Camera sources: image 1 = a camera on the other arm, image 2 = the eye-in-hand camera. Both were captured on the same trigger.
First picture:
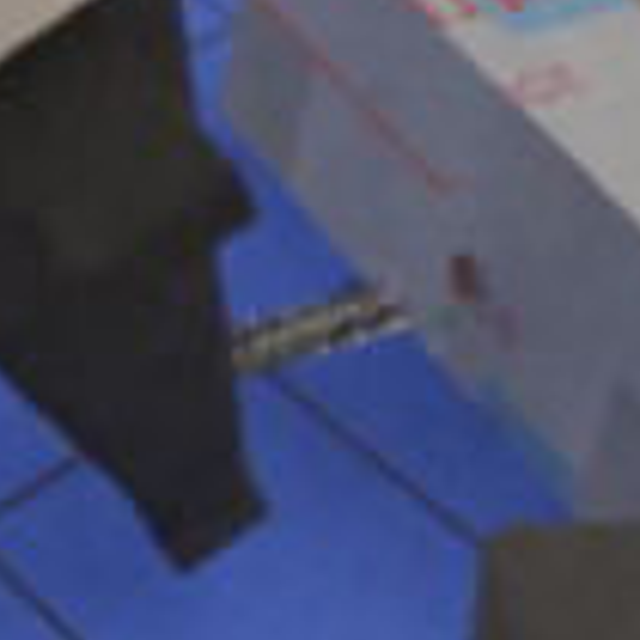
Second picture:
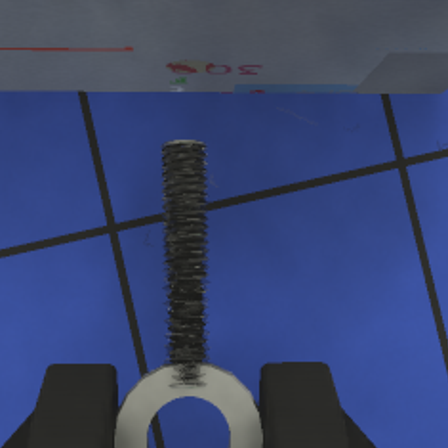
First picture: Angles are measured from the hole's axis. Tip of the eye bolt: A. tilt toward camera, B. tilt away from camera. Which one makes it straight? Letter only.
A
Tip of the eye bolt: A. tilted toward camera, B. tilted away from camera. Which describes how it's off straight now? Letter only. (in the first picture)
B
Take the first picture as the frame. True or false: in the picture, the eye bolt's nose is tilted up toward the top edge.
False
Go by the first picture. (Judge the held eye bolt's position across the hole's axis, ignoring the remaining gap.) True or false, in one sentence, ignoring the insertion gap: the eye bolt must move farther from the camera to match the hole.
False, it must not move farther from the camera.
